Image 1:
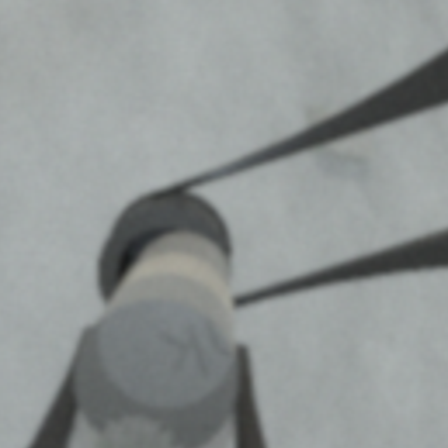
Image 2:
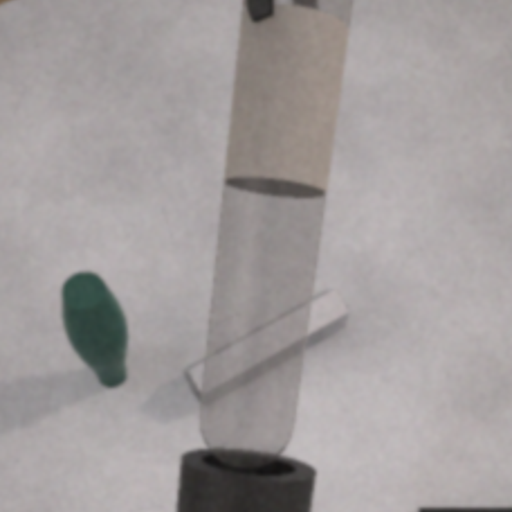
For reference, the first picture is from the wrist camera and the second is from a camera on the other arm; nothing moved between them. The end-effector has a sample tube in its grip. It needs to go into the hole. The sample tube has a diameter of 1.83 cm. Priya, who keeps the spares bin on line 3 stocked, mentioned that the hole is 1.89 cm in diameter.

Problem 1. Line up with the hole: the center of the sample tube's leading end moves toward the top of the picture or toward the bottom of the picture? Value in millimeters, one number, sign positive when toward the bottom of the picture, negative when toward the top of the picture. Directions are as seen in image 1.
-0.1

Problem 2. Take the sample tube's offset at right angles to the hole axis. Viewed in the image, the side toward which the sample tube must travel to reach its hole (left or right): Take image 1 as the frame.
Left

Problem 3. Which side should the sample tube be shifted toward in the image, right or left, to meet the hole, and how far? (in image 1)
Left, 4.1 mm

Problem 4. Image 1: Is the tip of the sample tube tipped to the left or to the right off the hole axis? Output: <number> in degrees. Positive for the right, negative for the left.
1.0

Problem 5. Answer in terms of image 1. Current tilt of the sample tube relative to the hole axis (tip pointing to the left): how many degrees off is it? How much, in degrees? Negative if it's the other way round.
-1.0

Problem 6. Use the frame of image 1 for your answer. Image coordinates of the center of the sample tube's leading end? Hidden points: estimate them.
[183, 274]

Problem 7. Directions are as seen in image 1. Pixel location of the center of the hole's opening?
[163, 273]

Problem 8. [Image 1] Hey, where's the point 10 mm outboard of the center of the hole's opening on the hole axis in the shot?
[162, 279]

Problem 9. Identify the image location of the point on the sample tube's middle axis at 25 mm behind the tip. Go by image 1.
[179, 290]

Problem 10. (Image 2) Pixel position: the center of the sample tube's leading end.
[241, 466]

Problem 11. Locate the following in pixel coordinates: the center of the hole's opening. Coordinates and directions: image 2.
[248, 463]

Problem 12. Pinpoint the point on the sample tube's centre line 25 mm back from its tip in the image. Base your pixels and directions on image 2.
[257, 334]

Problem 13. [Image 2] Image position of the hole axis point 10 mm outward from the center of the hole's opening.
[254, 413]

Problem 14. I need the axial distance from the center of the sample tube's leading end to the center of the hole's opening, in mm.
0.2

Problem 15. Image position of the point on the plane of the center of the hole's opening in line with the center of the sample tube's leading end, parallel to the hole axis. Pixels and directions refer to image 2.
[241, 466]

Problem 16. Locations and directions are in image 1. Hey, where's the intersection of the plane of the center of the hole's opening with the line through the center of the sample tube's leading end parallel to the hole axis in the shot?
[184, 274]

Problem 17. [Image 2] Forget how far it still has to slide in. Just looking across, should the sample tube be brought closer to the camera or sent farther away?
farther away
